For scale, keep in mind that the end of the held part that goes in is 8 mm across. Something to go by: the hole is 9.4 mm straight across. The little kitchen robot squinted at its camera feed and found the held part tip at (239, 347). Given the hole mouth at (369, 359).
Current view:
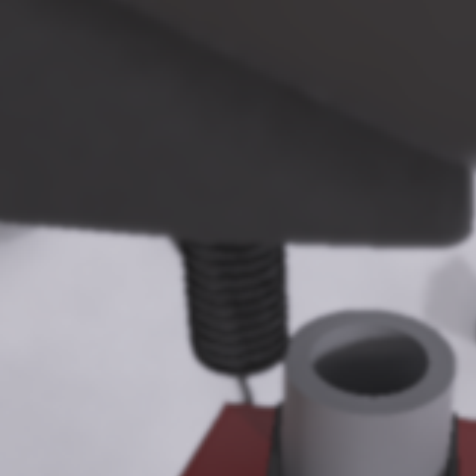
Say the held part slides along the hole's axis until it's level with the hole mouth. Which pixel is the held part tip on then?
(240, 358)
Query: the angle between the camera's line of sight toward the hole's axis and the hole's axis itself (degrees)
51
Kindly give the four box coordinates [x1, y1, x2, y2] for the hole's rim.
[310, 323, 429, 396]
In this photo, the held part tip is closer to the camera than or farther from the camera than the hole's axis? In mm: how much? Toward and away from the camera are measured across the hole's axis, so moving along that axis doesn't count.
0.5 mm closer
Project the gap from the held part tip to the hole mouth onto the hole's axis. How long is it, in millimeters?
1.1 mm
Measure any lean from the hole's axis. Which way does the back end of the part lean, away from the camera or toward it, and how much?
Toward the camera, 4 degrees.
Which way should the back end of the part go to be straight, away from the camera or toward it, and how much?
Away from the camera, 4 degrees.
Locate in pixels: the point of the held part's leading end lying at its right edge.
(289, 348)
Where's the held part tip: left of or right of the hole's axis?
left
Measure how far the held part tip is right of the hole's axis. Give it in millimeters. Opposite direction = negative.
-10.1
